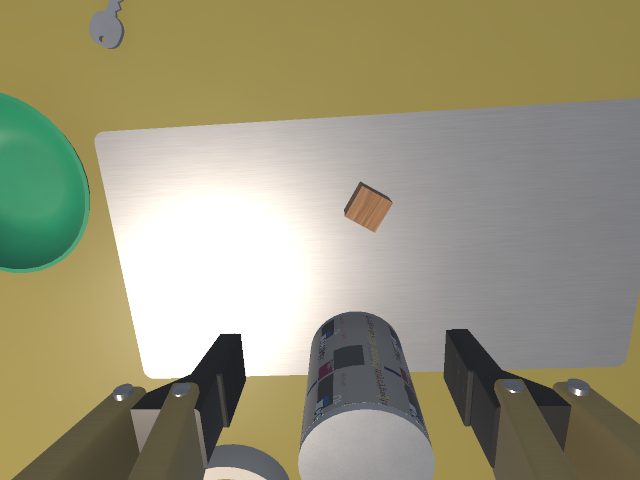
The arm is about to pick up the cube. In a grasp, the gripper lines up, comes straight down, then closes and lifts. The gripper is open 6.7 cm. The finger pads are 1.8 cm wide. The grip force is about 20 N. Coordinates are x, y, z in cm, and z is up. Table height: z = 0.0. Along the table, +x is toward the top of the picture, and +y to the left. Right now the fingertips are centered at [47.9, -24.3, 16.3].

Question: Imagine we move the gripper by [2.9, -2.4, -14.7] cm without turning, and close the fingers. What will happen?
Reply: It's held firmly, and lifts cleanly.

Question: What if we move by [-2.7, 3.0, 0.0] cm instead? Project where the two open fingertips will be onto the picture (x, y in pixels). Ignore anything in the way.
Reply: [166, 420] and [352, 419]

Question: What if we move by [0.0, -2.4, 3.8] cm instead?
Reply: [304, 448] and [591, 447]
